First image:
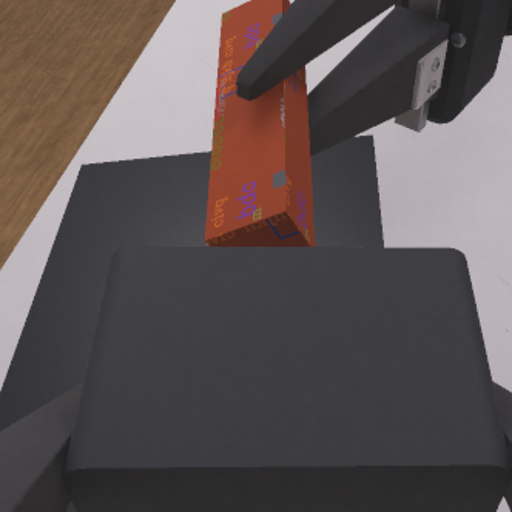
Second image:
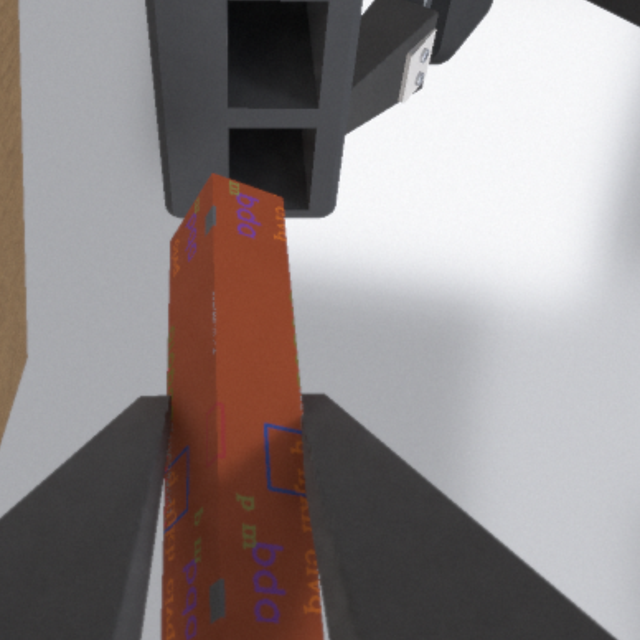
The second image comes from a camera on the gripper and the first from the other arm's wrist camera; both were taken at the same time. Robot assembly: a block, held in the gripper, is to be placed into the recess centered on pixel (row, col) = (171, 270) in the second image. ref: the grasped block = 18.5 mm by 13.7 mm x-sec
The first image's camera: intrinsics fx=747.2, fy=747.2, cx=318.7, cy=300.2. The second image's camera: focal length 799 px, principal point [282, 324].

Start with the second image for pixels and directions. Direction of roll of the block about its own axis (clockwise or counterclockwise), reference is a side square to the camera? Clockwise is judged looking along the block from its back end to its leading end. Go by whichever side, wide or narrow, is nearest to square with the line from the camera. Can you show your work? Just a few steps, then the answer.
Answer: Across its leading end, its midline runs from [190, 207] to [258, 230]
Square to the camera, that would run from [187, 220] to [263, 218]
So it's rolled about 27° clockwise
Answer: Clockwise
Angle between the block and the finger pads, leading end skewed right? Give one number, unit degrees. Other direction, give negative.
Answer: -1
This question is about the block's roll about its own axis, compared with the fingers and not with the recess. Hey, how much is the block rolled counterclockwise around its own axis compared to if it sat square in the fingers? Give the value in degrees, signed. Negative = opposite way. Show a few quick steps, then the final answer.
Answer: Across its leading end, its midline runs from [190, 207] to [258, 230]
Square in the fingers, that would run from [187, 219] to [263, 218]
So it's rolled about 26° clockwise
Answer: -26
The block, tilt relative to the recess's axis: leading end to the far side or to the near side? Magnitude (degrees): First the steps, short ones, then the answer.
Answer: If it were straight, the block would be seen about 45° from end-on
It's seen about 46° from end-on
Its back end leans 46 - 45 = 1° to the far side, so its leading end points to the near side
Answer: Near side, 1°
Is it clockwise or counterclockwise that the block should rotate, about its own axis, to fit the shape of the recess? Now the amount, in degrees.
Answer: Counterclockwise, 26°
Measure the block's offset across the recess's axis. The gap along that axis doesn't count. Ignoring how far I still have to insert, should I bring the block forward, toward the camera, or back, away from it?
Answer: I should bring it back.
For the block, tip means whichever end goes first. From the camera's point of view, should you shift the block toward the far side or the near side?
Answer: The far side
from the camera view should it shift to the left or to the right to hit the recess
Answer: to the right
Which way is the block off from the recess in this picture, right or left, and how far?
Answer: Left, 9.1 mm
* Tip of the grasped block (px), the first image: [261, 247]
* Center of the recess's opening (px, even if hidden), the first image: [210, 299]
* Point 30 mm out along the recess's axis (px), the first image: [221, 187]
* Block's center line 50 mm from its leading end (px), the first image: [262, 101]
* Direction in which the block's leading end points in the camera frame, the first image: [0.04, 0.77, -0.63]
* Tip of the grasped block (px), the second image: [225, 219]
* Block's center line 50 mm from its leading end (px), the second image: [233, 469]
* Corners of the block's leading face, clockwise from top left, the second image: [212, 172], [282, 197], [236, 260], [170, 240]
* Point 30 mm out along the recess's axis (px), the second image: [276, 280]
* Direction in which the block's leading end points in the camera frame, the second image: [-0.07, -0.80, 0.60]
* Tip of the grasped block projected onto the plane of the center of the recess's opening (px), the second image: [225, 140]
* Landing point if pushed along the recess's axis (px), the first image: [257, 331]
